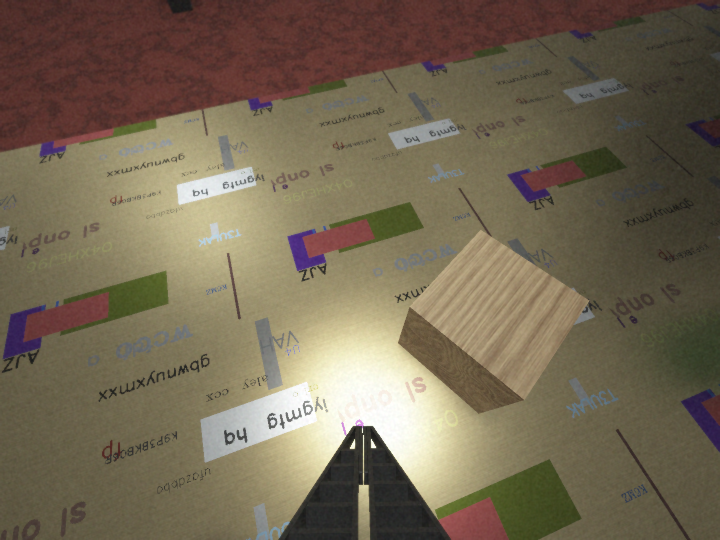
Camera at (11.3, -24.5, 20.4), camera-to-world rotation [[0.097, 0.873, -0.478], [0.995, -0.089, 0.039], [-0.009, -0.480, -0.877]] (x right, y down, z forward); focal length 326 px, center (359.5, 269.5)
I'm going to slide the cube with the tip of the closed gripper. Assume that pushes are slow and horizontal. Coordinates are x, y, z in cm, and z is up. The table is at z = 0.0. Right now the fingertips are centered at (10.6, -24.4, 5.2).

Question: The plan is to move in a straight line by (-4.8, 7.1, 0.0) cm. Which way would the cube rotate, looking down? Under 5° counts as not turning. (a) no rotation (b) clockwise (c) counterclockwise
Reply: a

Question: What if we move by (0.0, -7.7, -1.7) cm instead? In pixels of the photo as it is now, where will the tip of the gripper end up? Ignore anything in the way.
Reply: (195, 450)

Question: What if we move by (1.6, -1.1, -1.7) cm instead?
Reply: (341, 475)

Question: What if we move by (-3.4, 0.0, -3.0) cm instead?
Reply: (356, 364)
